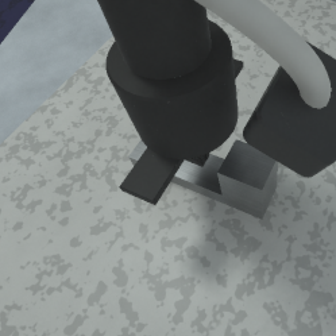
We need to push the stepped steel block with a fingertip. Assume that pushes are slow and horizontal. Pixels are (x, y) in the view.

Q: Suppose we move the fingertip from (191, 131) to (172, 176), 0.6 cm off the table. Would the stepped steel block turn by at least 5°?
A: Yes

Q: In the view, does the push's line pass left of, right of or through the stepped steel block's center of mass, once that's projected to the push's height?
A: Left of it

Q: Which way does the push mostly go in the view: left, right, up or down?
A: down
